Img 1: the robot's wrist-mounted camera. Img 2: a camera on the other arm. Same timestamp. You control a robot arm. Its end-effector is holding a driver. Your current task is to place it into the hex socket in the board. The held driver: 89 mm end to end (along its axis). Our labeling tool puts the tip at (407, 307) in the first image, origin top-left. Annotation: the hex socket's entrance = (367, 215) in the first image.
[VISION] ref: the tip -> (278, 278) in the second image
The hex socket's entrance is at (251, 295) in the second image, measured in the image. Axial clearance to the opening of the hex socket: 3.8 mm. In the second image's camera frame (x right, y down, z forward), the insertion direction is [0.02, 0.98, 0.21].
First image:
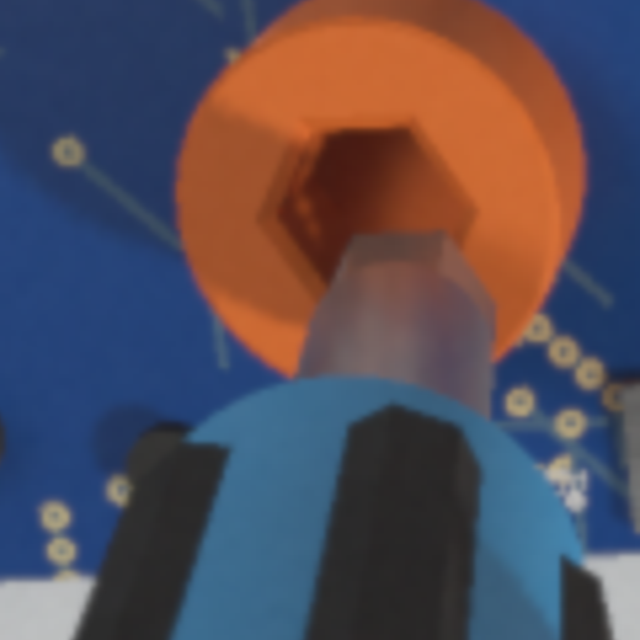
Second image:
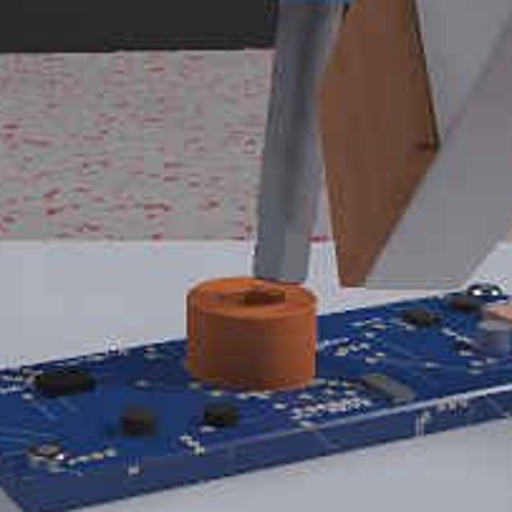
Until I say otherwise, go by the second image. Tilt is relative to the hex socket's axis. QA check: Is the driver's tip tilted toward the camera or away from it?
The tip is tilted 3.4° toward the camera.
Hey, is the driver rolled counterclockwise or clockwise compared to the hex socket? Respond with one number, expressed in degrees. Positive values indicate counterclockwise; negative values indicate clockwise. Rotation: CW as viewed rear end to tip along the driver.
-1.3
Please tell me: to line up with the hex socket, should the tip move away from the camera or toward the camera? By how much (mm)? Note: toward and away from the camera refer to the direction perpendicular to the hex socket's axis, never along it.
Away, 2.3 mm
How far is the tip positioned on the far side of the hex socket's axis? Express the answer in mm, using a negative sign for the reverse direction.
-2.3
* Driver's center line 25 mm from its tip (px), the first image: (385, 437)
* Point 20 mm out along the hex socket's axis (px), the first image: (300, 308)
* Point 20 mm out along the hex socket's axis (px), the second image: (253, 178)
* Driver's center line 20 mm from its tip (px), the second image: (293, 158)
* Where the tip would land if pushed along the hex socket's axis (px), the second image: (278, 300)
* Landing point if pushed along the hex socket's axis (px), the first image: (418, 289)
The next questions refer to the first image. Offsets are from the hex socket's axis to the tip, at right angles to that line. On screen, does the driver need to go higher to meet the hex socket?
Yes
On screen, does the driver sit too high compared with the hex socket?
No
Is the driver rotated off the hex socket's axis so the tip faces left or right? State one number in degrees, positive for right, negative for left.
-6.4
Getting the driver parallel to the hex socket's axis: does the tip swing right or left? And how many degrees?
Right, 6.4°
